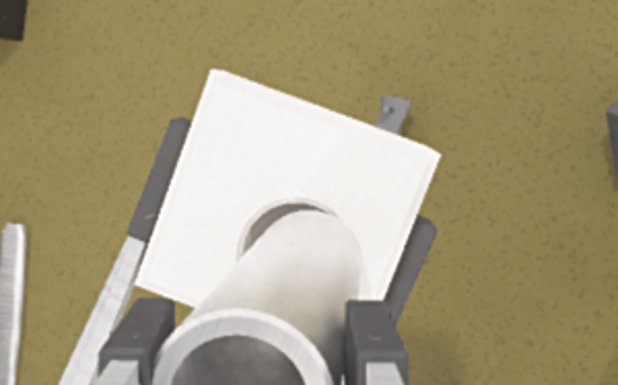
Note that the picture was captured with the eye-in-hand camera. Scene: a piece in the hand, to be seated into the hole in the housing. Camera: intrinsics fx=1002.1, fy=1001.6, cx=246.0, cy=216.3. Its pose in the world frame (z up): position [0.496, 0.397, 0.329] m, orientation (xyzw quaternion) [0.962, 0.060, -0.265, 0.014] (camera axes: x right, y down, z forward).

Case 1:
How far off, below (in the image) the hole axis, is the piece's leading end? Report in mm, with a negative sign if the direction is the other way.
0.2
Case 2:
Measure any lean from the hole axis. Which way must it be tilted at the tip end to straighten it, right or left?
left
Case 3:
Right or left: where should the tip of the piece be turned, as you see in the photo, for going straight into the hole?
left
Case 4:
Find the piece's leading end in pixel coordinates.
(309, 264)
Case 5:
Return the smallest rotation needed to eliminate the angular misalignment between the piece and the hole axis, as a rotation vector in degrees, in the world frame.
[0, 4, 1]
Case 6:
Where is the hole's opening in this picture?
(295, 256)
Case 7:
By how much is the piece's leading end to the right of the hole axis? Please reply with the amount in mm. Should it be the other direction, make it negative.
2.7
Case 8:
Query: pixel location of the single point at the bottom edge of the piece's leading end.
(308, 317)
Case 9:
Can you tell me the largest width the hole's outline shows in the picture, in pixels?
108 px
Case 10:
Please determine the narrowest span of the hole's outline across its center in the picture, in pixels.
105 px
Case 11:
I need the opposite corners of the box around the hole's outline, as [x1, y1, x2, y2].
[242, 203, 349, 309]
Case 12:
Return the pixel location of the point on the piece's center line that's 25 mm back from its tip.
(295, 292)
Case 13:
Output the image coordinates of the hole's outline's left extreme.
(242, 255)
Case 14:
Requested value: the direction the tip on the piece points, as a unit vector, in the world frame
[-0.39, 0.09, -0.92]
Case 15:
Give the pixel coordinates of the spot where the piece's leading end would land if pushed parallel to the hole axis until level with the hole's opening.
(309, 257)
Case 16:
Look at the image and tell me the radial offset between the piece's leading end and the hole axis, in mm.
2.7 mm
